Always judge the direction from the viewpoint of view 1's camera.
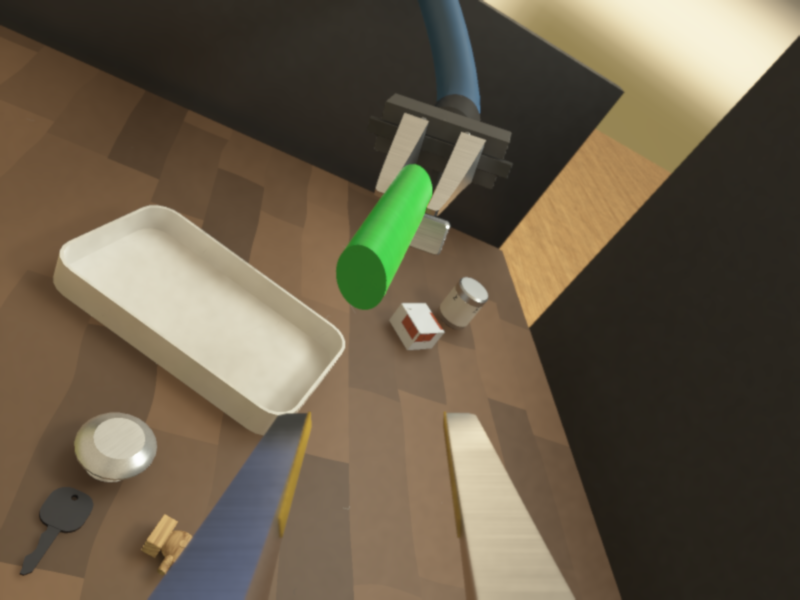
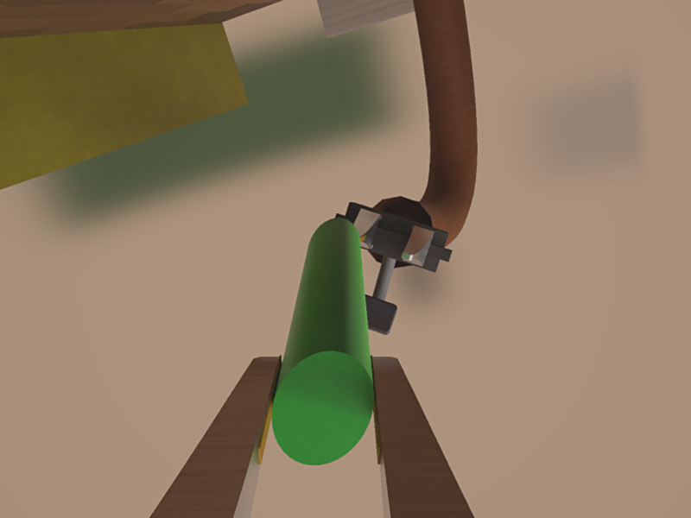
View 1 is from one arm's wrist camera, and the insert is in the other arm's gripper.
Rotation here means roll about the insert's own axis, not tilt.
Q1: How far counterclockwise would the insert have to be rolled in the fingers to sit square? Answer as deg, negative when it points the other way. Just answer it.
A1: -17
